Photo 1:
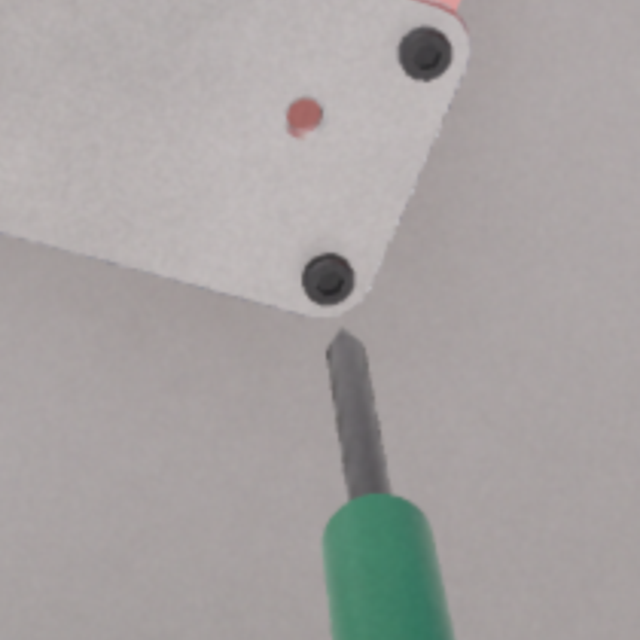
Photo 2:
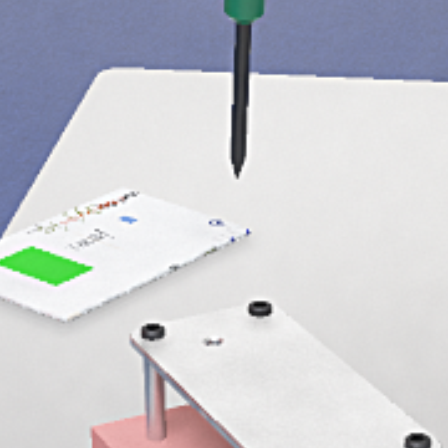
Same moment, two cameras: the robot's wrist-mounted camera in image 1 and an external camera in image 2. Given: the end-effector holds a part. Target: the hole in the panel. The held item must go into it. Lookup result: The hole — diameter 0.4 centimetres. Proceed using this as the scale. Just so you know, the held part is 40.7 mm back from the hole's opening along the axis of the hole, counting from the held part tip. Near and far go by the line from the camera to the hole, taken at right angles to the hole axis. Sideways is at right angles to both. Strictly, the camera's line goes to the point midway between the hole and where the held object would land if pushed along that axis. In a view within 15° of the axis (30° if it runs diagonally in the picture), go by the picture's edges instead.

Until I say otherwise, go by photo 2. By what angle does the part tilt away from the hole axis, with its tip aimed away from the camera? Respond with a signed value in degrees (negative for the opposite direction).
8.7

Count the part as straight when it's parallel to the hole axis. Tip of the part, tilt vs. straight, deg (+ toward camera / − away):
-8.7°

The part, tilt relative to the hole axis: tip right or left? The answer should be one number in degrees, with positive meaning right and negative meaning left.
-2.6

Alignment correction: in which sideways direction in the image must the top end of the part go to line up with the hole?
Left
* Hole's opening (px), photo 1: (305, 117)
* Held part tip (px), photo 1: (342, 330)
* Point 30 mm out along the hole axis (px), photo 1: (363, 236)
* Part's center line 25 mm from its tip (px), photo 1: (362, 450)
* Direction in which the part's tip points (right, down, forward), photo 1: [-0.08, -0.31, 0.95]
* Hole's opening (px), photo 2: (213, 341)
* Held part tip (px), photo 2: (237, 178)
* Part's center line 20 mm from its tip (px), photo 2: (240, 99)
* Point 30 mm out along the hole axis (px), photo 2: (211, 222)
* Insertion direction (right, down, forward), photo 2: [-0.01, 0.88, 0.47]
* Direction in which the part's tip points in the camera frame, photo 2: [-0.07, 0.80, 0.60]
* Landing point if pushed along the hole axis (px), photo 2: (238, 340)
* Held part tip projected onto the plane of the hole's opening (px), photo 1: (267, 156)

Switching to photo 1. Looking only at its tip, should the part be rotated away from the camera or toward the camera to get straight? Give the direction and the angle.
Toward the camera, 7.2°

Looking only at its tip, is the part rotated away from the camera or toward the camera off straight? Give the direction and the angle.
Away from the camera, 7.2°

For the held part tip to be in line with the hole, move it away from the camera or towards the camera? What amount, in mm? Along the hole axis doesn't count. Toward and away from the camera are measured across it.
2.3 mm towards

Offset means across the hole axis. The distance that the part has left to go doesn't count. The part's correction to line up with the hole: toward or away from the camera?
Toward
